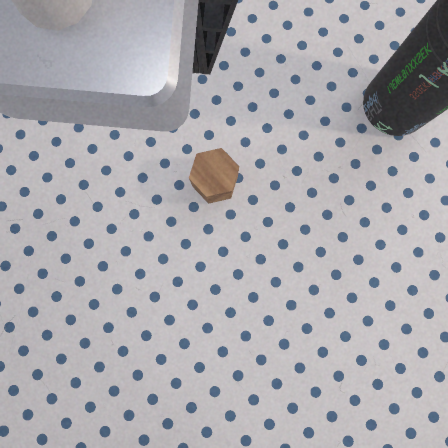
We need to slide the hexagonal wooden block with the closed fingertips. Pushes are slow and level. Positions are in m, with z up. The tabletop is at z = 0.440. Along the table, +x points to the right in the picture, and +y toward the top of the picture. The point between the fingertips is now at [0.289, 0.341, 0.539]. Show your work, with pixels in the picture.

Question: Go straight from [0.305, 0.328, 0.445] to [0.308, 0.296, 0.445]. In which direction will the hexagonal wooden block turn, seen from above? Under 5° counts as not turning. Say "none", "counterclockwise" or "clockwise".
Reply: Center of mass: [214, 177]
Path: [229, 138] to [233, 178]
Looking along the push, its line passes 0.014 m left of the center of mass.
Pushing on the left turns it clockwise.
Answer: clockwise
